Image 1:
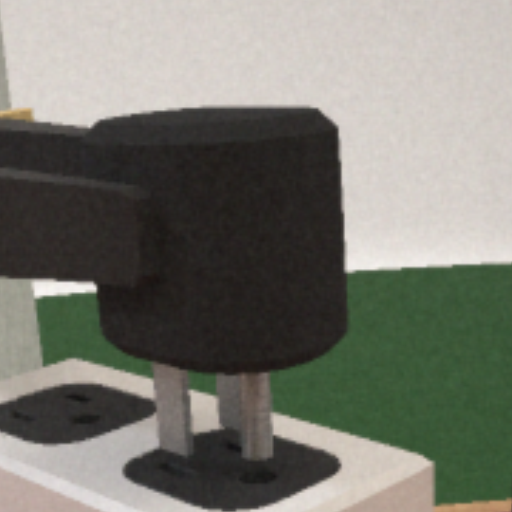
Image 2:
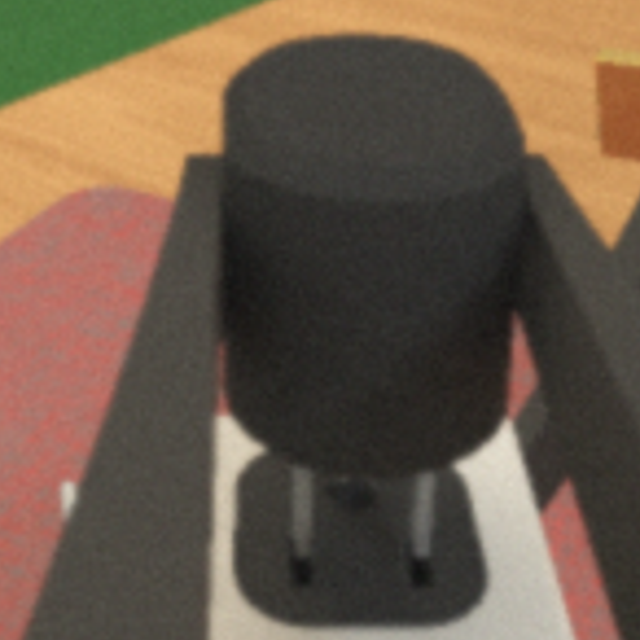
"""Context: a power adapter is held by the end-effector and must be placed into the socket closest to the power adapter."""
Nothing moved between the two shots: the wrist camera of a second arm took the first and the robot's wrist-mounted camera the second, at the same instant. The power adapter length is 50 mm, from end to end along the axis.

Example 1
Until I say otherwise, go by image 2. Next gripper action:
It's lined up and straight, so guide it straight in.

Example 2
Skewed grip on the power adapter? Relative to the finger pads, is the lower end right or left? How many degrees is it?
0°

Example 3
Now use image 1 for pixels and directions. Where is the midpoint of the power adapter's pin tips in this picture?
[230, 448]

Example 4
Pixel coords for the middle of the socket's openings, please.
[230, 466]

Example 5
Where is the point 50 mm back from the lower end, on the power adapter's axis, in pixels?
[205, 116]

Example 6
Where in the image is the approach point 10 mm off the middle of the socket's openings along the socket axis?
[227, 404]

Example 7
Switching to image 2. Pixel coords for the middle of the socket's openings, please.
[356, 527]

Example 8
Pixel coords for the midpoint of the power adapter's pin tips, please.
[356, 505]

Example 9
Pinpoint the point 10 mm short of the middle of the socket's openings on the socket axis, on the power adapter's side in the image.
[358, 453]

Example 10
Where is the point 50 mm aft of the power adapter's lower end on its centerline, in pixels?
[369, 93]

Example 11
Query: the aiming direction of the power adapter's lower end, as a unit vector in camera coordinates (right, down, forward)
[0.00, 0.95, 0.32]

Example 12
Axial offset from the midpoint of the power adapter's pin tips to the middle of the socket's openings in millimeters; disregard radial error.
3 mm

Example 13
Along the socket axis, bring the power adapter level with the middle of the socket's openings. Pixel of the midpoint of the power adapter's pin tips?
[355, 527]

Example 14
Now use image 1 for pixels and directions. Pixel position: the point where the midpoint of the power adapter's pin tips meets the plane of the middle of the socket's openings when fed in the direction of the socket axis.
[231, 466]
